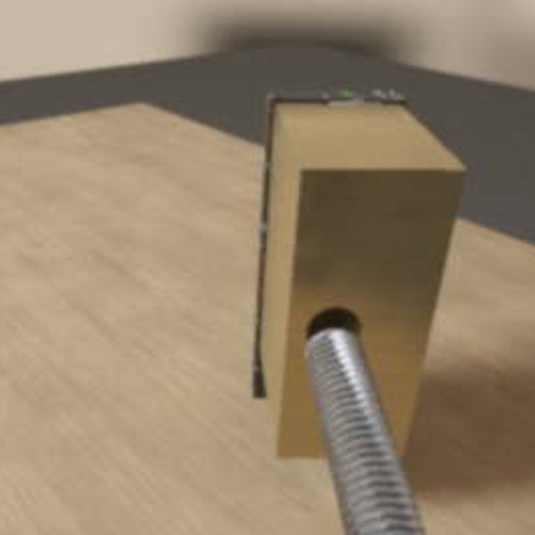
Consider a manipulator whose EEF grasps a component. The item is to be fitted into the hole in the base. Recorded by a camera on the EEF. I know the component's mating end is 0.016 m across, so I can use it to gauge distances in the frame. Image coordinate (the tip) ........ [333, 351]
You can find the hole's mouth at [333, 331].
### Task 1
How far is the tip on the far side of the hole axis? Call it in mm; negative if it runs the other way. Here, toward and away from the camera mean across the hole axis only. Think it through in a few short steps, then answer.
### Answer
Tip at [333, 351], hole at [333, 331]
Gap along the axis ≈ 23.8 mm
Pushed straight in, it lands at [319, 307]
Its miss has a component of 26.8 px closer to the camera
Scale that way ≈ 2.73 px/mm
Offset = 26.8 / 2.73 = 9.8 mm
Answer: -9.8
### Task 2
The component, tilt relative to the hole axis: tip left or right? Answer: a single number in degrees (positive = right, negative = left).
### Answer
1
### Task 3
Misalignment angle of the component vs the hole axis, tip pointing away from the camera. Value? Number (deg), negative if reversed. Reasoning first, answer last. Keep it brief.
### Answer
Tip at [333, 351]
50 mm back along its center line: [372, 490]
If it were straight, that would be at [373, 483]
The difference has a component of 7.3 px farther from the camera
At about 3.32 px/mm, that's 7.3 / 3.32 = 2.2 mm
Its tail end leans asin(2.2 / 50) = 3° that way, so its tip points closer to the camera
Answer: -3
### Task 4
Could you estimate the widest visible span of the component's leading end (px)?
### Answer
53
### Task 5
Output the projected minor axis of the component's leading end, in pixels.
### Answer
41
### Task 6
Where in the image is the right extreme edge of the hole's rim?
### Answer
[361, 323]
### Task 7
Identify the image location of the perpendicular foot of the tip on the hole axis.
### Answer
[348, 376]
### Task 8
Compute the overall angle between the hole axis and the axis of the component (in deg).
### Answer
3
